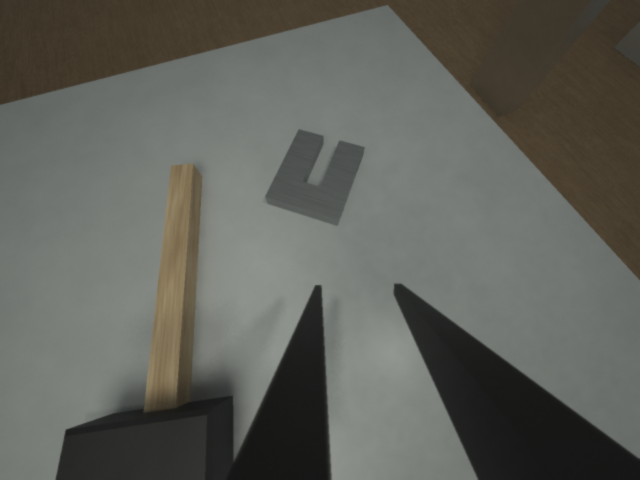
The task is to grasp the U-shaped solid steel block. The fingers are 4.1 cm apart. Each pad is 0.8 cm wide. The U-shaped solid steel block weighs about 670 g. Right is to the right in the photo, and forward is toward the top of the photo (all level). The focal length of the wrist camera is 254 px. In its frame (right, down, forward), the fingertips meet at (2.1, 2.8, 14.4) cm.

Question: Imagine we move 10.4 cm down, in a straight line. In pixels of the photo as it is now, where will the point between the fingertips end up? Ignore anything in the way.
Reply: (342, 310)

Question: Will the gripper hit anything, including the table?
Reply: Yes
